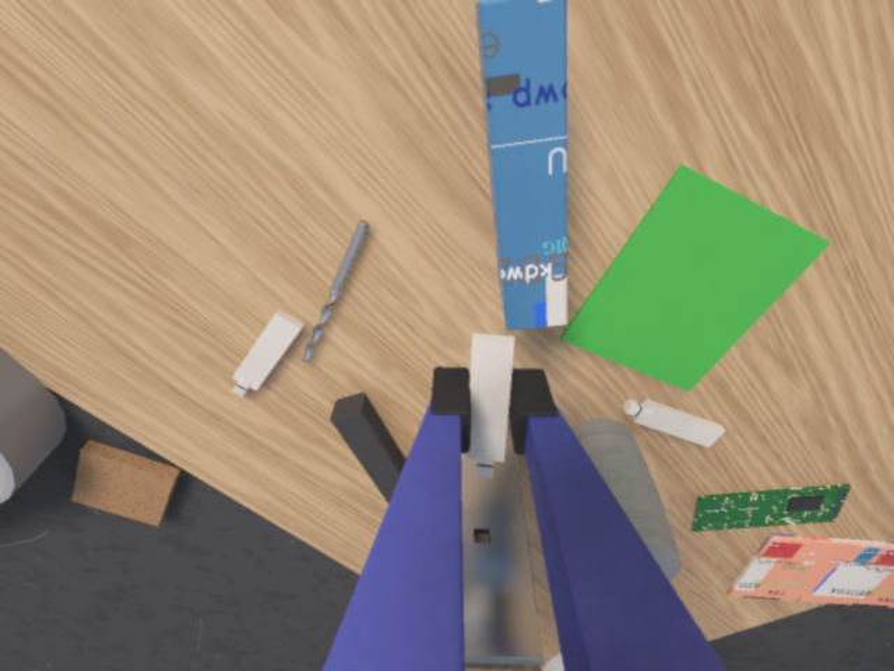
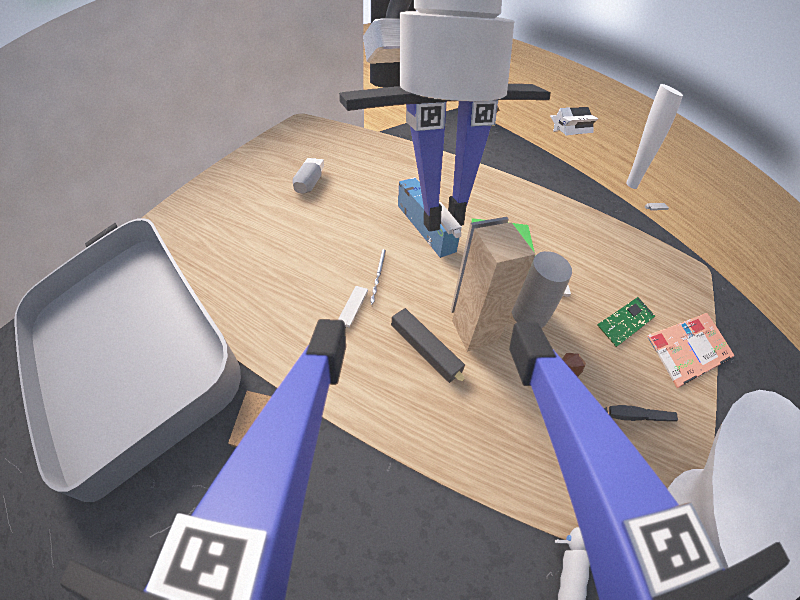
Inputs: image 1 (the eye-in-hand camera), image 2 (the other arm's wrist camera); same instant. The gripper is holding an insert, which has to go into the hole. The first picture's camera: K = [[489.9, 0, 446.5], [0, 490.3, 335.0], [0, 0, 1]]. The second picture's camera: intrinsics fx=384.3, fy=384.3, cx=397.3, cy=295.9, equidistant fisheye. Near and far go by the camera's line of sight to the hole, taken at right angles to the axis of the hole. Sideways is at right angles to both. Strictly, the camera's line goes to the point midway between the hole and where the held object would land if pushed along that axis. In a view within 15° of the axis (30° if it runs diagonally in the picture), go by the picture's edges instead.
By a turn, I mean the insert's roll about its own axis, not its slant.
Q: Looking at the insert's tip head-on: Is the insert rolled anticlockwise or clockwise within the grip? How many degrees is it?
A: Anticlockwise, 8°

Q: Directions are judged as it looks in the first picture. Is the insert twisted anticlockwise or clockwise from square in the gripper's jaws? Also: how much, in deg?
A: Clockwise, 8°
